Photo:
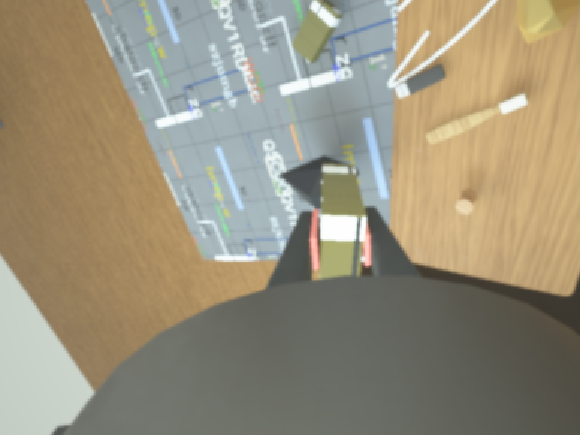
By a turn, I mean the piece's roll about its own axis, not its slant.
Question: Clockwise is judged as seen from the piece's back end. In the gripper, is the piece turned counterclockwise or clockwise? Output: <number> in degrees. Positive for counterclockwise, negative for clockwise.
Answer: -7.1
